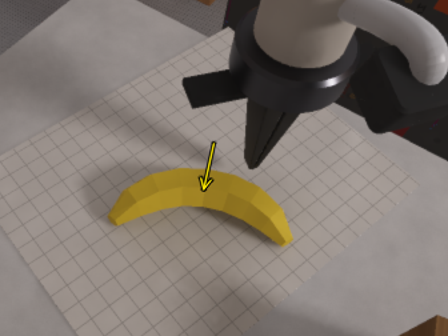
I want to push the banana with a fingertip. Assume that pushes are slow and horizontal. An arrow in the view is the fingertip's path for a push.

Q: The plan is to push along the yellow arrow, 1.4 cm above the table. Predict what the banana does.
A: It slides along with almost no turn.
